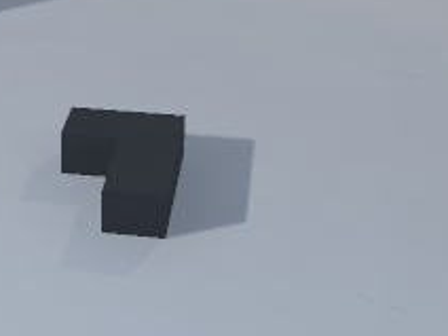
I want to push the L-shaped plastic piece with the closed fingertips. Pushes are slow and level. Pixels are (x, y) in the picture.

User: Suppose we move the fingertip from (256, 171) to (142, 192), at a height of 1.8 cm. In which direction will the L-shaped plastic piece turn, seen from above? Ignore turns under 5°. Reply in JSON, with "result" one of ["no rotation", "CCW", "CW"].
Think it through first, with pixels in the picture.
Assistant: In the picture, it goes mostly left.
The center of mass is at (131, 163). Projected to the push's height, it's at (131, 151).
The push's line passes below the center of mass.
Pushing left, below the center of mass, turns it clockwise.
Answer: {"result": "CW"}
